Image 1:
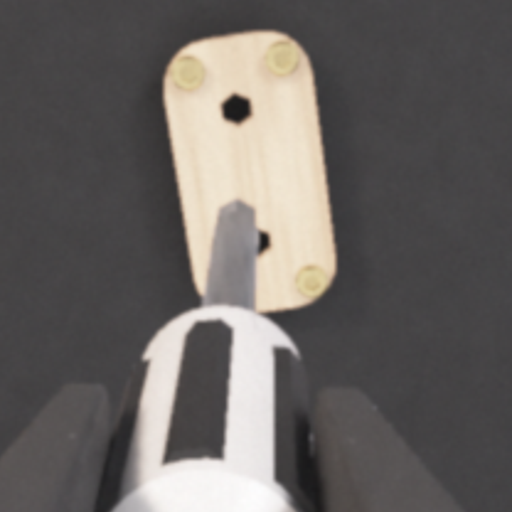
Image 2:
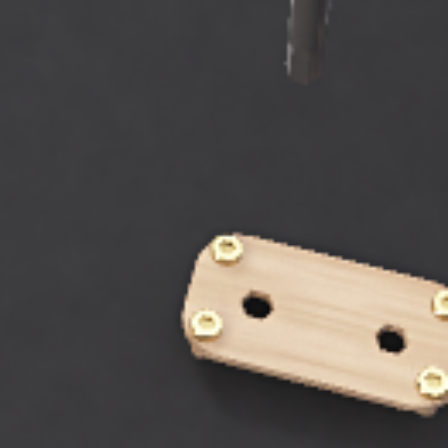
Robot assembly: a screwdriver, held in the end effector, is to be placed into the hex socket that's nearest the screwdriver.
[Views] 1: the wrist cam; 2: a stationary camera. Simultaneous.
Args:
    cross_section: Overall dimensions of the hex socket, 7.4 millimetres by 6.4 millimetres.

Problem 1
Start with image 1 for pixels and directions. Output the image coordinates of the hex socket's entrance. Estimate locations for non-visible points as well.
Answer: (236, 110)
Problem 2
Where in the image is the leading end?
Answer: (237, 218)
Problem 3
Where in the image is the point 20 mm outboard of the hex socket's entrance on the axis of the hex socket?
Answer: (237, 131)
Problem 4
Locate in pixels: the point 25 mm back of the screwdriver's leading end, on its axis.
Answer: (233, 259)
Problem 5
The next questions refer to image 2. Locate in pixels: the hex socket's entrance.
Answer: (257, 304)
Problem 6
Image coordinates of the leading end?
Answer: (303, 71)
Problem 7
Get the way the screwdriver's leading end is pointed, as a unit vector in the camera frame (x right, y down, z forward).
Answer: [0.00, 0.64, 0.77]
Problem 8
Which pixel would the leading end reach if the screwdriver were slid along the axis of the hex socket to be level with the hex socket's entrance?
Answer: (256, 307)
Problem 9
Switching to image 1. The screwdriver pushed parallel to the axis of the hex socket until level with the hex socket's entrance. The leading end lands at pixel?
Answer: (233, 110)
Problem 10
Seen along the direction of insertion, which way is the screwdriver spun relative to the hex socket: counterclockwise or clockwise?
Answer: It's spun clockwise.
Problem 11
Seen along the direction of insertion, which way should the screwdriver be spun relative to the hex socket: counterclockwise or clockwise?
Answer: It should be spun counterclockwise.
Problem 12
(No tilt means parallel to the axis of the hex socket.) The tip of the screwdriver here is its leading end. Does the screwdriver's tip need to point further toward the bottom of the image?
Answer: No
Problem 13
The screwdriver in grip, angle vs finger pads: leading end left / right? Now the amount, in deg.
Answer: 2° right
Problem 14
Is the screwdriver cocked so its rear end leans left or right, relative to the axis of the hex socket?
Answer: Left
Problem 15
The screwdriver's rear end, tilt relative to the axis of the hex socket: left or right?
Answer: Left
